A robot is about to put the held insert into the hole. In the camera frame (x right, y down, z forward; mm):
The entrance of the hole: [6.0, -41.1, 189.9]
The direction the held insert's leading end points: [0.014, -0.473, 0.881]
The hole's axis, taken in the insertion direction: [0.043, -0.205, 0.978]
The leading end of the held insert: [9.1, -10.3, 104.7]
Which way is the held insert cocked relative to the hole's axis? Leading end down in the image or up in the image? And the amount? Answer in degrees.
Up, 16 degrees
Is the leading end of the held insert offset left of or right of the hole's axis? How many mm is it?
Right, 7.0 mm
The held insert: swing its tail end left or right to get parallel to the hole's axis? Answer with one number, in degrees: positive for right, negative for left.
-2
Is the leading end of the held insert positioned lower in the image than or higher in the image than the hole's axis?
Lower
